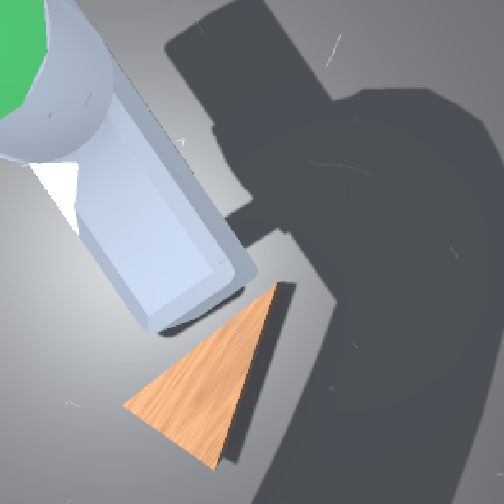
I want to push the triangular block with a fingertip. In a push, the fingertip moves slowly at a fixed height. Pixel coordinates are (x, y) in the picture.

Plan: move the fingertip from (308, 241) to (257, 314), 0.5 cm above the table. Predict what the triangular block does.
It slides along with almost no turn.
